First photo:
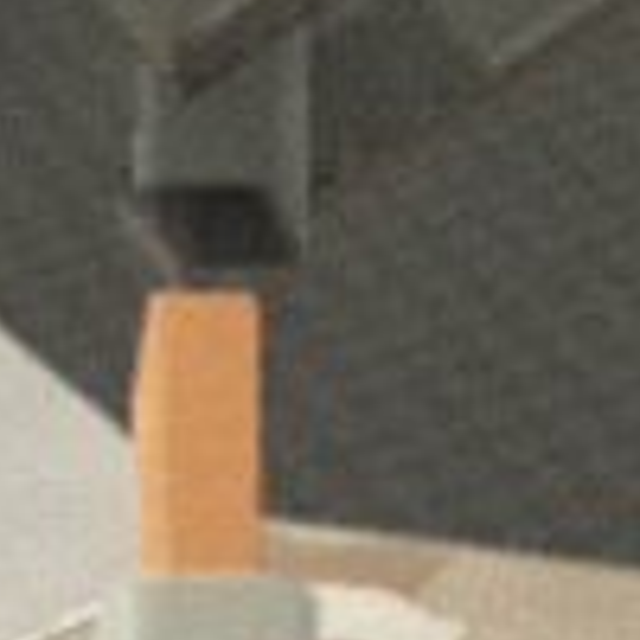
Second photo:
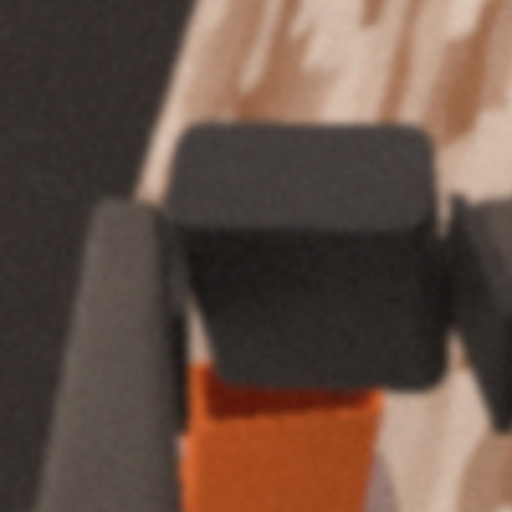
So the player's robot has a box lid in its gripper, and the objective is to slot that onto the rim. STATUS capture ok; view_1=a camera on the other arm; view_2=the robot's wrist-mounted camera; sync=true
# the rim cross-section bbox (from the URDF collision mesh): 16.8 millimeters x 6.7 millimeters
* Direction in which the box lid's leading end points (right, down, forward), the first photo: [-0.02, 0.99, -0.14]

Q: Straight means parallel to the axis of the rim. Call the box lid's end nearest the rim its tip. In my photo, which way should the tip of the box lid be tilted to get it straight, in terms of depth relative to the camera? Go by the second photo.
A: Toward the camera

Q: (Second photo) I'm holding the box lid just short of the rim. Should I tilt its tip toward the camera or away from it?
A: Toward the camera.

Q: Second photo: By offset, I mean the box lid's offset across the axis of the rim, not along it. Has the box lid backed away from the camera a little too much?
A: No

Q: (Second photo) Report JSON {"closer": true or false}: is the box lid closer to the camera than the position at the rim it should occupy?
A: {"closer": true}
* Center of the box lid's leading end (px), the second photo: [332, 341]

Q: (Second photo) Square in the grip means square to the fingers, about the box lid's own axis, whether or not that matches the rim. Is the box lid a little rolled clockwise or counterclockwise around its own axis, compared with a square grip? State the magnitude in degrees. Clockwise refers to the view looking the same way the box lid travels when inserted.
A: 9° clockwise
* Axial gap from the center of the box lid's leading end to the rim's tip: 11 mm
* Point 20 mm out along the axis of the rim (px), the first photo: [187, 93]
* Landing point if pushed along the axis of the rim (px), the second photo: [322, 409]
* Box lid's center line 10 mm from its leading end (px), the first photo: [225, 91]

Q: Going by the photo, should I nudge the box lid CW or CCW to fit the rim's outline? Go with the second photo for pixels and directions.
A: Nudge it 15° CCW.

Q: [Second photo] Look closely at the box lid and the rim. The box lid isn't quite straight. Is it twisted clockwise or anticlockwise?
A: clockwise
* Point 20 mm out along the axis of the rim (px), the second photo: [302, 256]
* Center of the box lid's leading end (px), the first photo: [223, 229]
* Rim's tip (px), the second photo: [286, 386]
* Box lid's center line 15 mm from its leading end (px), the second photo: [312, 244]
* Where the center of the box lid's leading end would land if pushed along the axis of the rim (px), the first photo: [227, 370]

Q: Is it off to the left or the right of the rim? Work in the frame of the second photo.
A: right

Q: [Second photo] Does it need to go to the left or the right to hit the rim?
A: left
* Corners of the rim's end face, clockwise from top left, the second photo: [186, 363], [373, 346], [387, 410], [196, 428]
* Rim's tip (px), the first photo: [192, 351]

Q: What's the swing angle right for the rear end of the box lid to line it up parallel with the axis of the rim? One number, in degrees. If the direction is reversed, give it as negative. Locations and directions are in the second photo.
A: 10

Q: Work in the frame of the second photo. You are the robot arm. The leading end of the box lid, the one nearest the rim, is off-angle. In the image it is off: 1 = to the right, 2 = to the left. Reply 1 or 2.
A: 1

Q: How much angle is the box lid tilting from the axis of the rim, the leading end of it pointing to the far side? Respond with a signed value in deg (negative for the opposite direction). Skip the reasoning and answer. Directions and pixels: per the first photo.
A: 11

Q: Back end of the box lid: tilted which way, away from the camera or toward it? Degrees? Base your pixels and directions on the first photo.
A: Toward the camera, 11°
